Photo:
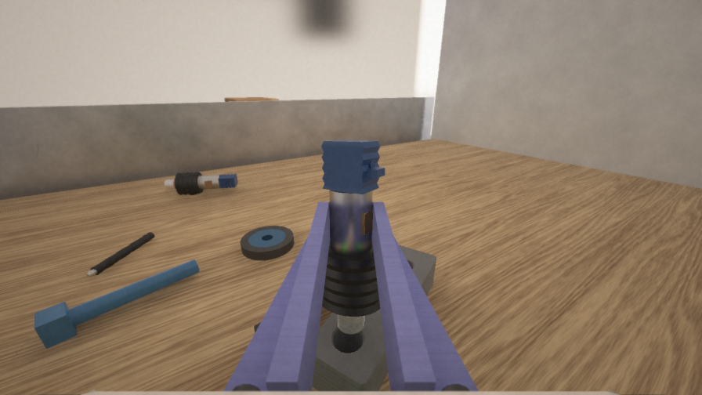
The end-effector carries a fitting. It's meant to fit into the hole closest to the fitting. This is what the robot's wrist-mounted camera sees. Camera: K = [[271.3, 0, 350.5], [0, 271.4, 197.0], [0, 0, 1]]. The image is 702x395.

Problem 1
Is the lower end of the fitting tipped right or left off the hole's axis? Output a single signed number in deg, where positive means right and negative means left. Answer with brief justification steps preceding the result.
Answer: Lower end at [350, 324]
50 mm back along its center line: [350, 236]
If it were straight, that would be at [350, 243]
The difference has a component of 0.2 px right
At about 2.12 px/mm, that's 0.2 / 2.12 = 0.1 mm
Its top leans asin(0.1 / 50) = 0° that way
Final answer: 0
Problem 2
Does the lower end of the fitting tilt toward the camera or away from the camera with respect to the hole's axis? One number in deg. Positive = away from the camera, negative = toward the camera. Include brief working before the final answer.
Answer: Lower end at [350, 324]
50 mm back along its center line: [350, 236]
If it were straight, that would be at [350, 243]
The difference has a component of 7.7 px away from the camera
At about 1.1 px/mm, that's 7.7 / 1.1 = 7.0 mm
Its top leans asin(7.0 / 50) = 8° that way, so its lower end points toward the camera
Final answer: -8
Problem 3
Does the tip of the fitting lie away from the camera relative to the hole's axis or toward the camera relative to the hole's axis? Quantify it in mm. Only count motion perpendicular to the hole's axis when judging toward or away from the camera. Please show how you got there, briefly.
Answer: Lower end at [350, 324], hole at [347, 338]
Gap along the axis ≈ 5.6 mm
Pushed straight in, it lands at [350, 332]
Its miss has a component of 5.3 px away from the camera
Scale that way ≈ 1.6 px/mm
Offset = 5.3 / 1.6 = 3.3 mm
Final answer: Away, 3.3 mm
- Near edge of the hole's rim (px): [347, 352]
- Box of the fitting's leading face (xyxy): [338, 316, 363, 334]
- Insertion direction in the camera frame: [0.00, 0.93, 0.38]
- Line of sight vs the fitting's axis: 51°
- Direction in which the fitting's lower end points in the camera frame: [0.00, 0.97, 0.24]
